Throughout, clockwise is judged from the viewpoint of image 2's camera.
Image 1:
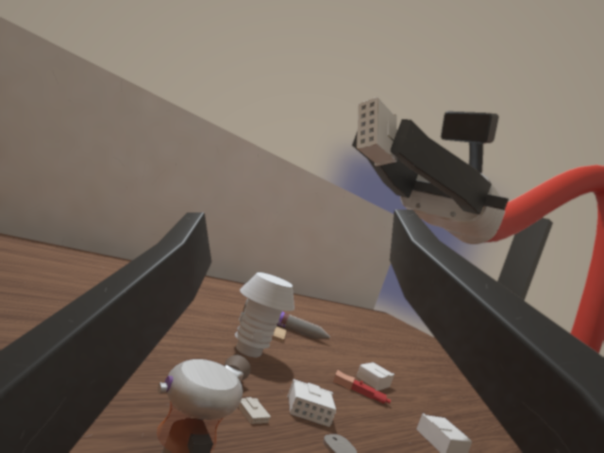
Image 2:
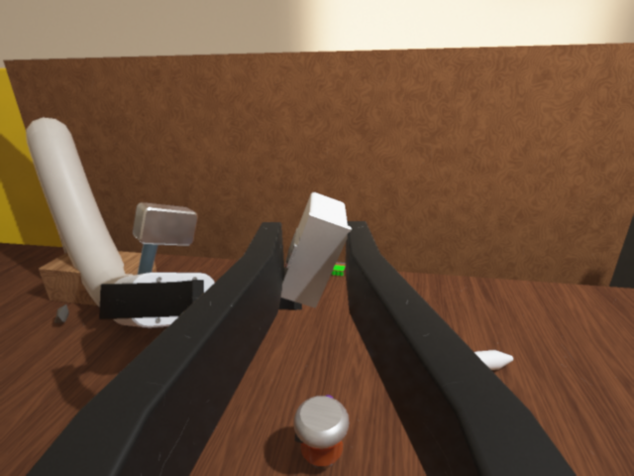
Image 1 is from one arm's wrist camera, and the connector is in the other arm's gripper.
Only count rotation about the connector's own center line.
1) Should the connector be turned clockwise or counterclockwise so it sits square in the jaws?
counterclockwise
